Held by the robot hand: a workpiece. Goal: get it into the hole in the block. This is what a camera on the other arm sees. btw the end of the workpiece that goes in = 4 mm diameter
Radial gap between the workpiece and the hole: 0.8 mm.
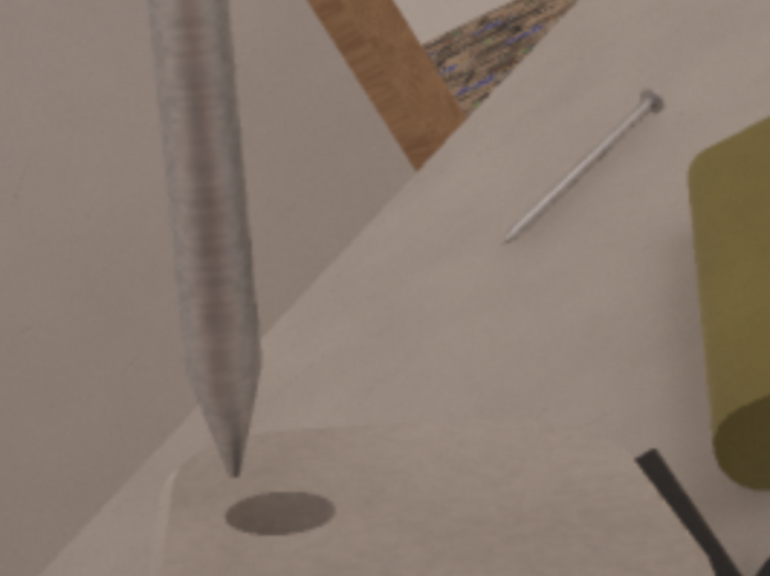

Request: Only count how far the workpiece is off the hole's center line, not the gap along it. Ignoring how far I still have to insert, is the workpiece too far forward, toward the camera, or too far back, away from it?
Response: It's too far back.
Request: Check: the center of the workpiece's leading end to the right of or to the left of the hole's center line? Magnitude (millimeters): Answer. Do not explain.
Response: 2.3 mm left
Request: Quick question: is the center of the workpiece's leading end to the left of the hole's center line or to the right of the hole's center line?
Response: Left
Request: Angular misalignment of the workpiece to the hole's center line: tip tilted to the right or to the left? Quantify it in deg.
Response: 2° right
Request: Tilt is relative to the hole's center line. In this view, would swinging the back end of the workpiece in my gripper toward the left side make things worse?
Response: Yes
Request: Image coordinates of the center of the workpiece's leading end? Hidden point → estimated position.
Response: (234, 476)
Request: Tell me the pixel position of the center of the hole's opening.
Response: (280, 512)
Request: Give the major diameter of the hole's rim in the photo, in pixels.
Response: 110
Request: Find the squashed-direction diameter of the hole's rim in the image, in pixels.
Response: 43
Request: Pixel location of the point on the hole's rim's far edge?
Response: (278, 491)
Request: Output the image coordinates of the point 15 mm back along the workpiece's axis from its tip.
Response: (207, 197)
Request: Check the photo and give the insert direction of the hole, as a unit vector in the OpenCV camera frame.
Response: [0.03, 0.98, 0.20]
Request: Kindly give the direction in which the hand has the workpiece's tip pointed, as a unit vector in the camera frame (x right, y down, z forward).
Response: [0.07, 0.98, 0.20]
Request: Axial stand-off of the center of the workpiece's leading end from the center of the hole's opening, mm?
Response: 0.9 mm
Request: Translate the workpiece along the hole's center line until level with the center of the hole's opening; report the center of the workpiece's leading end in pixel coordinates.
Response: (235, 492)
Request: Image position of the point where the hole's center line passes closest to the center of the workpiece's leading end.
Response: (279, 495)
